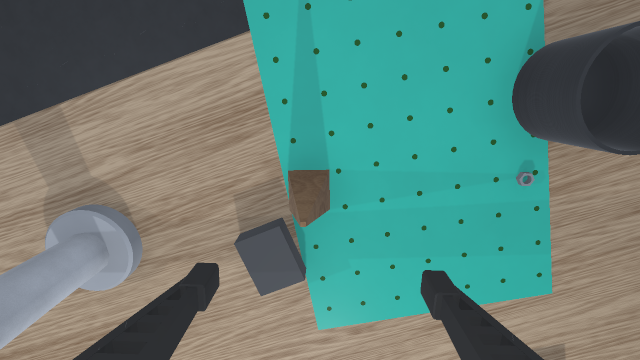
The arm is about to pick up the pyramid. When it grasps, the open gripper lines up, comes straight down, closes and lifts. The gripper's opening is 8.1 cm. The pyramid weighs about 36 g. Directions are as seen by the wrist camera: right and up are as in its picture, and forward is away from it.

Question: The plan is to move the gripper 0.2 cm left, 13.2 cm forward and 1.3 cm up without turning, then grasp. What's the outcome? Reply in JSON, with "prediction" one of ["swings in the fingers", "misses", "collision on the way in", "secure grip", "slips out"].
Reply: {"prediction": "secure grip"}

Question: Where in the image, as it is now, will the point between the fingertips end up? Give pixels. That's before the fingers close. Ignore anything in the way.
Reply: [317, 212]

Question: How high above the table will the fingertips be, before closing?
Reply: 7.2 cm

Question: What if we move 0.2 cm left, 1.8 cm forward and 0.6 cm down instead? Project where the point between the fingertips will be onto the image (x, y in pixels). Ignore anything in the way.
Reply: [316, 279]

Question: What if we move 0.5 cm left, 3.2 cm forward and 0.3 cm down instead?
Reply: [309, 266]

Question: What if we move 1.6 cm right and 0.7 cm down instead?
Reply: [360, 294]

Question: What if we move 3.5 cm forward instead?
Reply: [319, 257]
